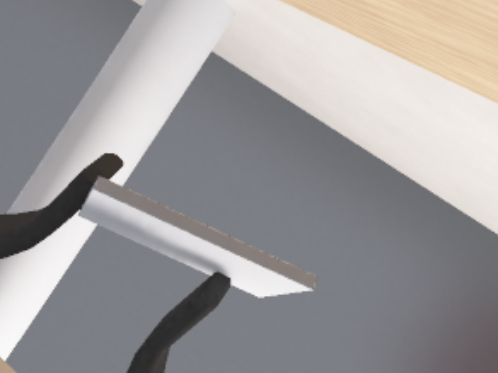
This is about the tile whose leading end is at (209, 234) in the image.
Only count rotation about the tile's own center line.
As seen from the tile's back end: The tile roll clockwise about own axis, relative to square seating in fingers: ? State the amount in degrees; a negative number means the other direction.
23

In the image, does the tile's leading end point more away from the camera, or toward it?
toward
